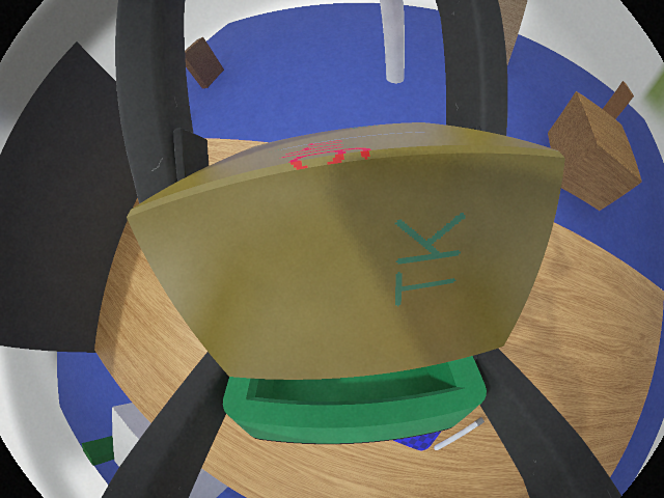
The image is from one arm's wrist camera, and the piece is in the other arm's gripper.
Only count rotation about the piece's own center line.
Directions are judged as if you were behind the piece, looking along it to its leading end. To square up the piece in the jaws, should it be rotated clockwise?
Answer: no
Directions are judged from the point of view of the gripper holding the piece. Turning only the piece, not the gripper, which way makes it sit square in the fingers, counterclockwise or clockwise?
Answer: counterclockwise
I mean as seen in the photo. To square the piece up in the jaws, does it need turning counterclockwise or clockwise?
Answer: counterclockwise
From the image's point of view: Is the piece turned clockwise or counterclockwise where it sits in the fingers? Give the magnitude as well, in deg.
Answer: clockwise, 14°
